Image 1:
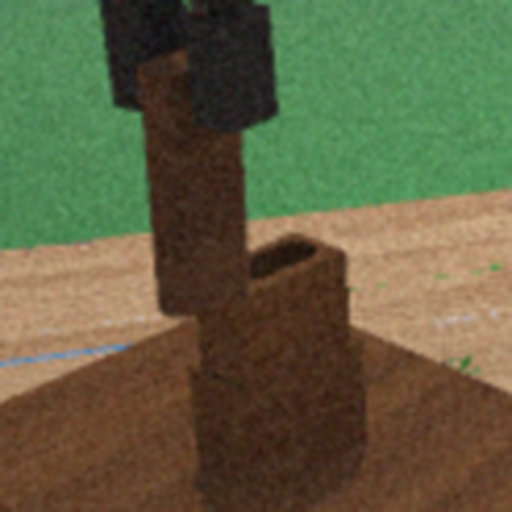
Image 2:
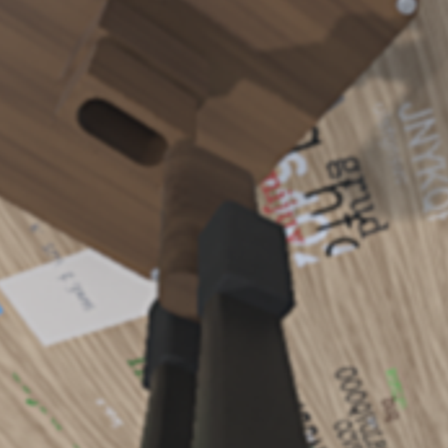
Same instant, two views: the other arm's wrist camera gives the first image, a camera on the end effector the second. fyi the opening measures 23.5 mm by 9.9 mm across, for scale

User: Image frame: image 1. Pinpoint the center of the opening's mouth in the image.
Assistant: [270, 261]
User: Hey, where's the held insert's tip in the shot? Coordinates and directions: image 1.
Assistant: [204, 295]
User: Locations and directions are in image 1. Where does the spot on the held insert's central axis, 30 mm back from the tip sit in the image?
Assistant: [195, 154]
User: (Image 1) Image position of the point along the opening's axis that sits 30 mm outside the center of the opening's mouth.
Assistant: [261, 124]
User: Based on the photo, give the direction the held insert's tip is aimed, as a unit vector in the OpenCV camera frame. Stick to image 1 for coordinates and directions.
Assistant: [-0.03, 0.84, 0.54]
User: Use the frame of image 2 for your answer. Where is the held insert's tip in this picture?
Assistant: [210, 171]
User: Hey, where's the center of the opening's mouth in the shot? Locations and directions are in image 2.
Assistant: [123, 132]
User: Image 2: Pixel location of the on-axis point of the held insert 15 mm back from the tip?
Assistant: [212, 205]
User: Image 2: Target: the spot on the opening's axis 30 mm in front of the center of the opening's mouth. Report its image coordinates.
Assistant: [108, 207]
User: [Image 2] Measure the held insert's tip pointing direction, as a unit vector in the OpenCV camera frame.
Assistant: [-0.05, -0.56, 0.83]
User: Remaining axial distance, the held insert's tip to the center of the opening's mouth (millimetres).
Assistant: 1.3 mm
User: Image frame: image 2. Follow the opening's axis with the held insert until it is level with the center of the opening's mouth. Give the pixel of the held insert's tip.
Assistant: [210, 168]
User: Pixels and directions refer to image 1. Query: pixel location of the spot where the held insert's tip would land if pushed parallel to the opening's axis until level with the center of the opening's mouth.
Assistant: [205, 301]
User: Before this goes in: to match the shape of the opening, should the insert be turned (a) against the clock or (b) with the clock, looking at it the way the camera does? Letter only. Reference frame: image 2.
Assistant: b
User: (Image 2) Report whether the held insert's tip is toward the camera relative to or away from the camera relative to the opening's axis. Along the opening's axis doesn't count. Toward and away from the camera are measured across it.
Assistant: away
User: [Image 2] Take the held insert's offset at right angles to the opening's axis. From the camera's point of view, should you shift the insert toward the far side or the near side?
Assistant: The near side
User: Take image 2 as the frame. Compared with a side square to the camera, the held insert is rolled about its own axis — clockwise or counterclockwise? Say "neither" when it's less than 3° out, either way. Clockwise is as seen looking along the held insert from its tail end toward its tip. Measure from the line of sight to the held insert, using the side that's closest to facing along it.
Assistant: clockwise
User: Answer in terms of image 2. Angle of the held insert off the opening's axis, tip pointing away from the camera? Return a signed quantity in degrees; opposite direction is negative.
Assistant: 2
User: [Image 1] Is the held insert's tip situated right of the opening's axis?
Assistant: no
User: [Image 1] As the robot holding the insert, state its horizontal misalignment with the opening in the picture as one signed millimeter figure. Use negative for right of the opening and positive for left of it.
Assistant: +14.0 mm
